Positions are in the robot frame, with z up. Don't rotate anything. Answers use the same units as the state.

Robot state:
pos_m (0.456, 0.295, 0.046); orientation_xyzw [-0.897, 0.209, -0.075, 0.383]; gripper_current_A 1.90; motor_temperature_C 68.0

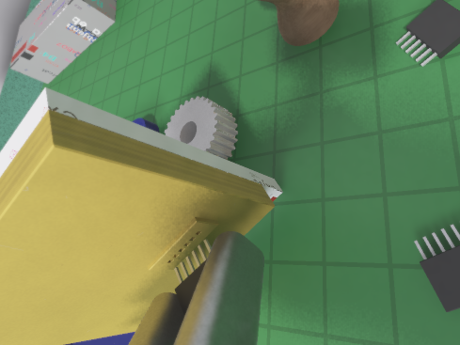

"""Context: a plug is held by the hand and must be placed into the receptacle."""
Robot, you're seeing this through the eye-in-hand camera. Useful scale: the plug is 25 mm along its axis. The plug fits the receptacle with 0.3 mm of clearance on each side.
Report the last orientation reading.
[-0.897, 0.209, -0.075, 0.383]
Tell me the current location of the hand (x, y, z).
(0.456, 0.295, 0.046)
